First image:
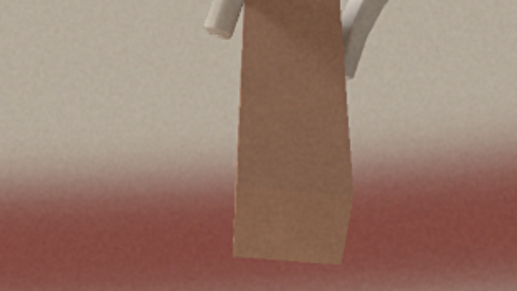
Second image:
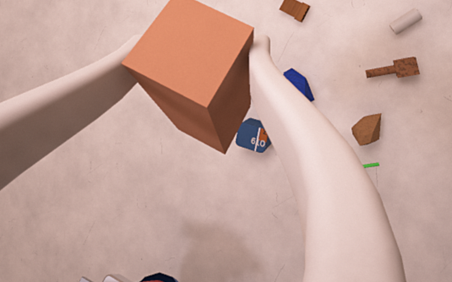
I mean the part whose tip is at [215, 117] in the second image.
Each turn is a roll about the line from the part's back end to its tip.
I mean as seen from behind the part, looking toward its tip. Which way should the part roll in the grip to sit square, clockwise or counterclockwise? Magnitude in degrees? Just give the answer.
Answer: 26° counterclockwise
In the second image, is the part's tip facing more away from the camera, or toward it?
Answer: Away
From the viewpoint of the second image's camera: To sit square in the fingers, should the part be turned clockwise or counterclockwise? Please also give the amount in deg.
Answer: 26° counterclockwise
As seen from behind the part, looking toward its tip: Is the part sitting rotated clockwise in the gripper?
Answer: Yes
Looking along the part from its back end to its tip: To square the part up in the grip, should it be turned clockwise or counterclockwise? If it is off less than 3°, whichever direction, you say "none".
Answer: Counterclockwise
